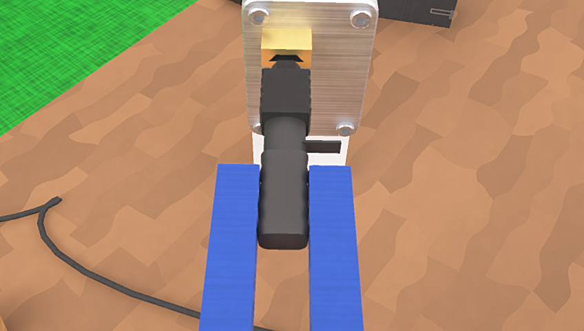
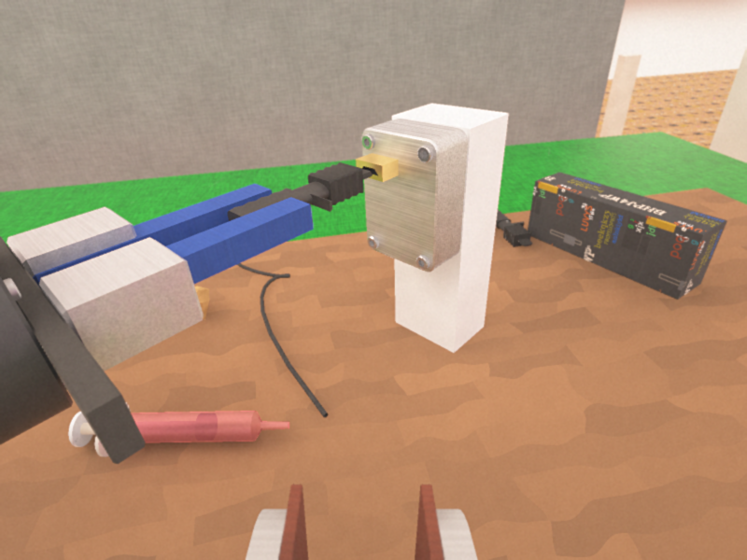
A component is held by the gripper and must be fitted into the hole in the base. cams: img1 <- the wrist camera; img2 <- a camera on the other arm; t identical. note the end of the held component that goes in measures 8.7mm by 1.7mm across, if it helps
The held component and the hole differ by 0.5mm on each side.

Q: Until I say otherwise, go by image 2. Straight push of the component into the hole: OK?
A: Yes. It's lined up and straight, so push it straight in.
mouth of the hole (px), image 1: (286, 58)
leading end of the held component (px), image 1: (286, 62)
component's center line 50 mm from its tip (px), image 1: (283, 196)
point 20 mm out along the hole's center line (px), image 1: (285, 104)
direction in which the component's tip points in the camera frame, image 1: [0.01, -0.78, 0.63]
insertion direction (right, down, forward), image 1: [0.01, -0.78, 0.63]
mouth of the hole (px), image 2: (369, 170)
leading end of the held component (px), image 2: (366, 171)
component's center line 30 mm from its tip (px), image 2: (311, 193)
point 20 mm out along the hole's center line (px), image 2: (334, 184)
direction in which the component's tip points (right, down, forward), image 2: [0.70, -0.42, 0.58]
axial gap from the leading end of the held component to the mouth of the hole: 1.8 mm
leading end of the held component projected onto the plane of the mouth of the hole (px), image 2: (369, 170)
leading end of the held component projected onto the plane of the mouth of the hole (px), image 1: (286, 58)
